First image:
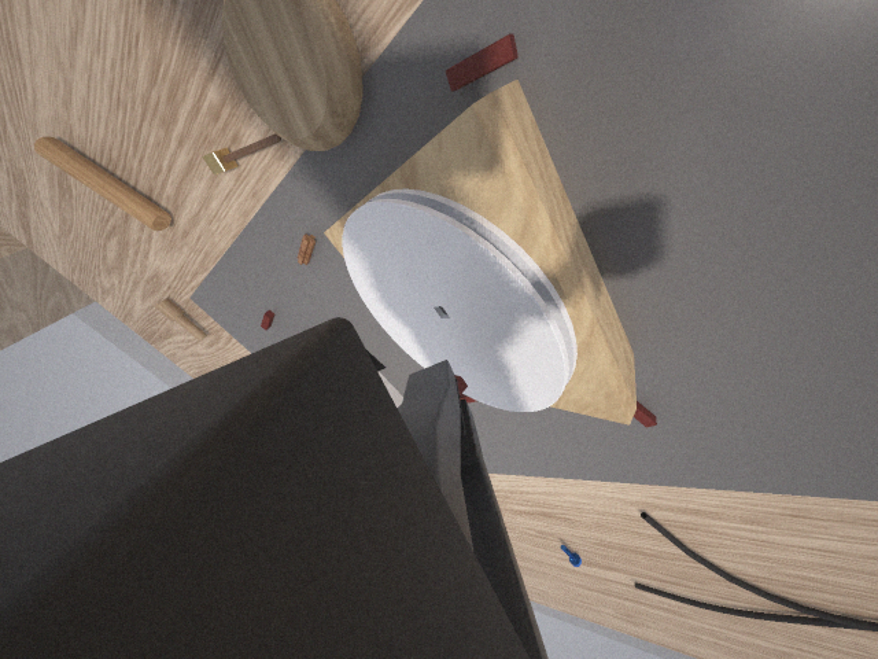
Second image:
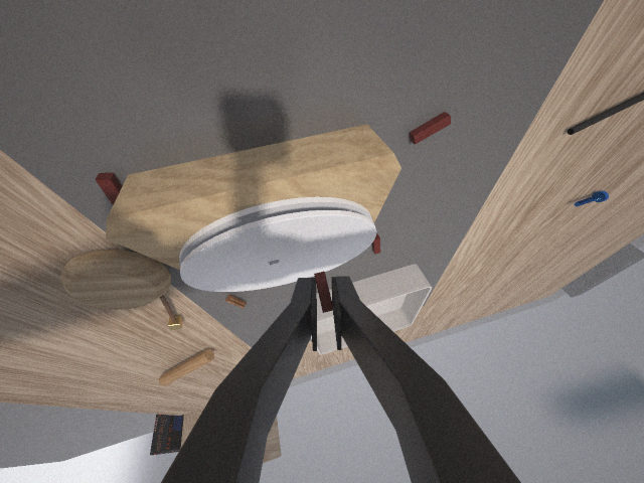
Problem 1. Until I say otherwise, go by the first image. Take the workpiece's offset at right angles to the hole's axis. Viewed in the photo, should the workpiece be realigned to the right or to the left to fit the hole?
Left
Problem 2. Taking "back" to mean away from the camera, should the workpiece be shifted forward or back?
forward
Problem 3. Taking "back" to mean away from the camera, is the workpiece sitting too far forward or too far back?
too far back
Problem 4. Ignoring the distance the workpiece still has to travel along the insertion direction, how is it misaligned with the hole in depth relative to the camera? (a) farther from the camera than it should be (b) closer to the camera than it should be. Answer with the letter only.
a
